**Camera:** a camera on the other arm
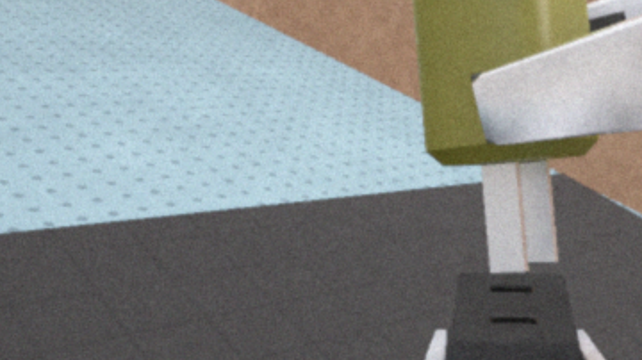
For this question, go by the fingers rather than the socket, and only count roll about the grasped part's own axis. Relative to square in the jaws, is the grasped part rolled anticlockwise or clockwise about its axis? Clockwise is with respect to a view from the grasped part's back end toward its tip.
clockwise
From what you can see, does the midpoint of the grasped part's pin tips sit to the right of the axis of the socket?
yes
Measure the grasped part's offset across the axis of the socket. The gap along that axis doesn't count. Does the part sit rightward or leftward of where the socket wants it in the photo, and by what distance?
Rightward, 2.1 mm
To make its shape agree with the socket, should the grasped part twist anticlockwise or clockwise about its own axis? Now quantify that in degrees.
anticlockwise, 26 degrees
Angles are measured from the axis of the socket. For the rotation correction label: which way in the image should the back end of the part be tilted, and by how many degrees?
Right, 6°
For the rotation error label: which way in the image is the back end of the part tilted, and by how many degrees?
Left, 6°
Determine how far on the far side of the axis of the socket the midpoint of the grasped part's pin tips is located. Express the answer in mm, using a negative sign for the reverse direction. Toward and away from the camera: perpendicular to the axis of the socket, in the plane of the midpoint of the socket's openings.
-1.8
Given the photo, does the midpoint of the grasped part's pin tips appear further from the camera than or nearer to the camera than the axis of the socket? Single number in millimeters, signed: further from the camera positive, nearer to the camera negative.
-1.8
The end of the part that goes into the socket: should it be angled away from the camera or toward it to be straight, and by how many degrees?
Away from the camera, 16°
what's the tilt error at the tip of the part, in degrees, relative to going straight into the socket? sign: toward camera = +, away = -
+16°
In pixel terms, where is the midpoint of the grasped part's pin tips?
x=525, y=268
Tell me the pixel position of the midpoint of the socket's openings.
x=512, y=303
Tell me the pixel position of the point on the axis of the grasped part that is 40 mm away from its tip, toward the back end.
x=505, y=38
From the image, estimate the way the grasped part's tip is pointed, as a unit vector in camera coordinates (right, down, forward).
[0.09, 1.00, -0.02]
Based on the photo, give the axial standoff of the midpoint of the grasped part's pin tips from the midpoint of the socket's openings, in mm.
7.4 mm
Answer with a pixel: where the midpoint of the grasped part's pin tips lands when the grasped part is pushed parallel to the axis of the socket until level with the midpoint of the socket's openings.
x=524, y=307
